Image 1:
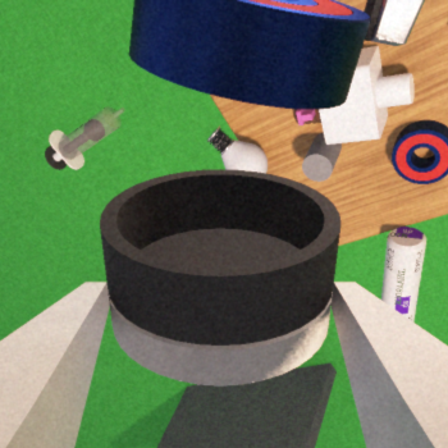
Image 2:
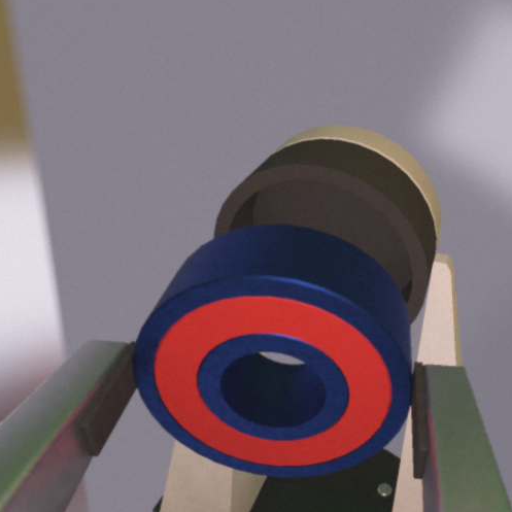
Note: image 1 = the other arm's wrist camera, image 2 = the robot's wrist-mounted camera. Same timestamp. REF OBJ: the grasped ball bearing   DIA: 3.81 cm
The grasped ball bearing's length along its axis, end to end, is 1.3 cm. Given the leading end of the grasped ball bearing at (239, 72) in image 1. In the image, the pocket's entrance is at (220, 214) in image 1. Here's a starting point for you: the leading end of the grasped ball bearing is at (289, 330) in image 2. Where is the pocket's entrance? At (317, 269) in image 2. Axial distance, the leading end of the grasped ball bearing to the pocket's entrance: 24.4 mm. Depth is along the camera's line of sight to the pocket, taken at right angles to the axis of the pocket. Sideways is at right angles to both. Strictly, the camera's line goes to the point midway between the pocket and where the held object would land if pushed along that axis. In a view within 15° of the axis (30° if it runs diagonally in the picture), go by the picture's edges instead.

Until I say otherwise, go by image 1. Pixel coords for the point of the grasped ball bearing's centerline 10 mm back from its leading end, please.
(251, 9)

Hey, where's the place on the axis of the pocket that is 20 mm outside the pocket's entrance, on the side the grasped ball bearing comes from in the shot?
(220, 106)

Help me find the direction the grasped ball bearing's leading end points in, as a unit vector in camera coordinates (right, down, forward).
[-0.19, 0.82, 0.55]

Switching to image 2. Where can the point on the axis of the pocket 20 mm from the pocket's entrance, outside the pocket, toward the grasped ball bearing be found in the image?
(281, 332)

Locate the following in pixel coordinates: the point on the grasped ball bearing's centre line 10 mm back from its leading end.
(277, 376)

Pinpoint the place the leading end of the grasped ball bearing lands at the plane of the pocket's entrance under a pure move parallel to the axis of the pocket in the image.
(333, 251)

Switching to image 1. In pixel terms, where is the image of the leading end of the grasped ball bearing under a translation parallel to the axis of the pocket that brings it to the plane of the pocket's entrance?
(237, 203)

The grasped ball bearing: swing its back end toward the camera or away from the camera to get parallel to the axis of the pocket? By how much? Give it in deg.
1° toward

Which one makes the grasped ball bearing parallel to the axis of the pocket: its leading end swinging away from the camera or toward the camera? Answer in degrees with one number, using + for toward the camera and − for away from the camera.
-1

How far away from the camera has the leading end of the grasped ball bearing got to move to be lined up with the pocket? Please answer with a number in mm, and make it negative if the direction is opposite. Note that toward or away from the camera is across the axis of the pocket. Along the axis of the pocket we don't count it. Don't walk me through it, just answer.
-5.0

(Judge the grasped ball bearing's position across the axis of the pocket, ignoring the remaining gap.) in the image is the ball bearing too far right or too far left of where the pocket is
too far right

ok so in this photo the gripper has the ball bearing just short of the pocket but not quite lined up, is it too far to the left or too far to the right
too far to the right

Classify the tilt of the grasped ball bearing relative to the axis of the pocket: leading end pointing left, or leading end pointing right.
left
